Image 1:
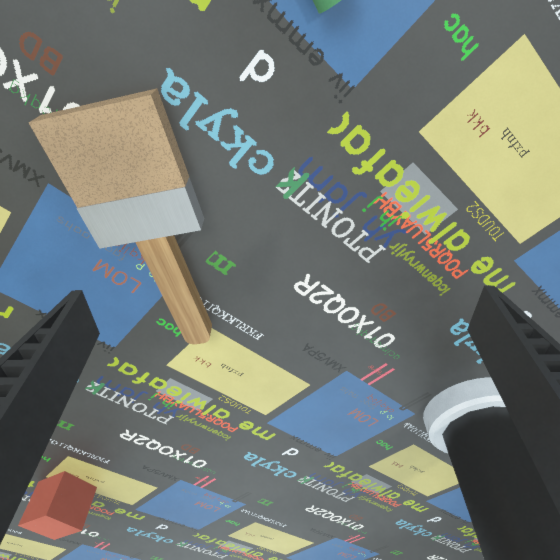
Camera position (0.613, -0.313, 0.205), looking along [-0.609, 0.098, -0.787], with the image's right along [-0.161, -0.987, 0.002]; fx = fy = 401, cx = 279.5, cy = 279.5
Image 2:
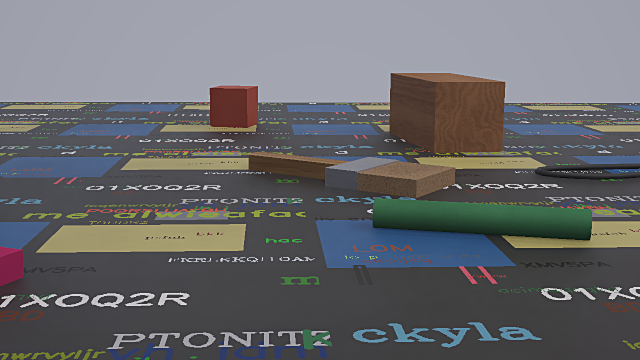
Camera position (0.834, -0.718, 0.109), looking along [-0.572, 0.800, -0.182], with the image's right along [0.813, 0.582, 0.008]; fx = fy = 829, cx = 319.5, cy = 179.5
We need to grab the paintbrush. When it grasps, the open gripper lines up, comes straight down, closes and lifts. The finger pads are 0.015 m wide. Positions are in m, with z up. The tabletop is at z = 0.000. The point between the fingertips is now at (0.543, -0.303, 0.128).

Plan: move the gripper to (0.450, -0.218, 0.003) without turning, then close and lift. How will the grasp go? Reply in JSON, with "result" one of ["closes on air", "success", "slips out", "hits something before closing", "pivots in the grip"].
{"result": "success"}

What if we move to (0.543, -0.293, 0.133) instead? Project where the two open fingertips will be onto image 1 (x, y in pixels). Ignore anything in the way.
(46, 331) and (442, 327)

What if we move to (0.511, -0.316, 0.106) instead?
(191, 334) and (477, 331)

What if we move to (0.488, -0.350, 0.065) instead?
(294, 294) and (512, 292)

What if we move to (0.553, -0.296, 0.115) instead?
(70, 257) and (435, 252)

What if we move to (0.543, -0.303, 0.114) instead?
(110, 278) and (455, 274)

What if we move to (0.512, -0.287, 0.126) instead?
(91, 388) and (407, 385)

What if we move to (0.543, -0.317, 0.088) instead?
(174, 226) and (471, 223)

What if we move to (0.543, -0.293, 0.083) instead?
(110, 228) and (394, 224)
